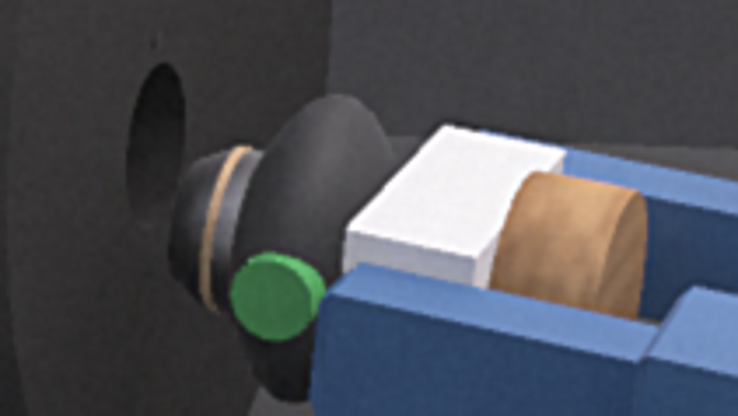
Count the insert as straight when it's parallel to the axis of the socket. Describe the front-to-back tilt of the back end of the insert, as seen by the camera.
Leaning away from the camera
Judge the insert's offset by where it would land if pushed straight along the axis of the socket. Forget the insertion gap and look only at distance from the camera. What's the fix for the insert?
Move it away from the camera.
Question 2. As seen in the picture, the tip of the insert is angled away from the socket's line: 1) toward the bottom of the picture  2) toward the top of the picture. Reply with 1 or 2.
2
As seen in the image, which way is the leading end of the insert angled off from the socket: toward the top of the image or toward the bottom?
top
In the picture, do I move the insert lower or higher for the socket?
Move it higher in the picture.
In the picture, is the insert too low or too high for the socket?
It's too low in the picture.
